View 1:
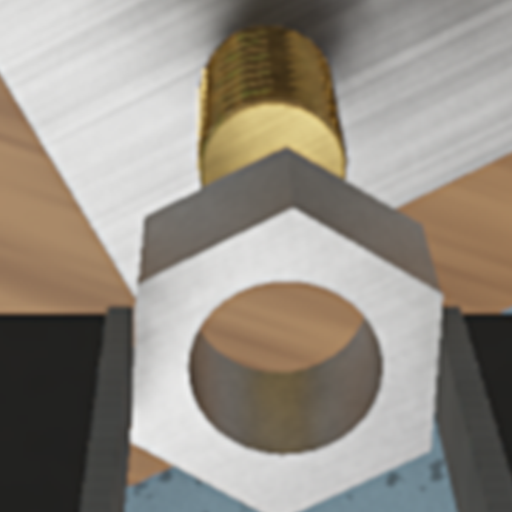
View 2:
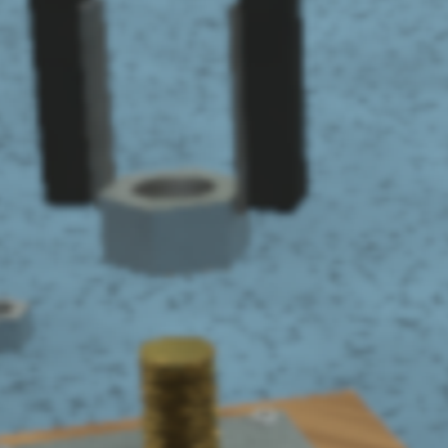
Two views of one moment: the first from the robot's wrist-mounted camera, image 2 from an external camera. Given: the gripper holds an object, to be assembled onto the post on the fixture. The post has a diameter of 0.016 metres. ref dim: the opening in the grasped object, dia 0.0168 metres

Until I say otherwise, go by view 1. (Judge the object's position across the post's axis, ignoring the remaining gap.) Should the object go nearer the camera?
Yes
